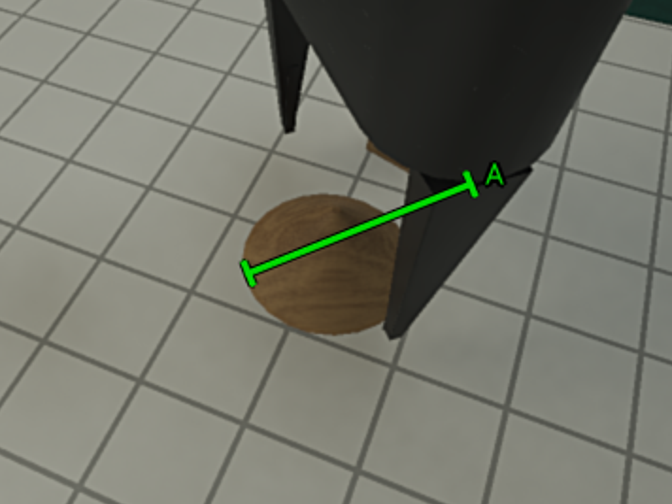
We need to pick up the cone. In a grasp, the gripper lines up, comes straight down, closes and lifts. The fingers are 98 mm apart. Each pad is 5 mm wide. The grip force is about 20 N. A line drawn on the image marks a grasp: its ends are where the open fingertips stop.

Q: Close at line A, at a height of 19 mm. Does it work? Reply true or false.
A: false
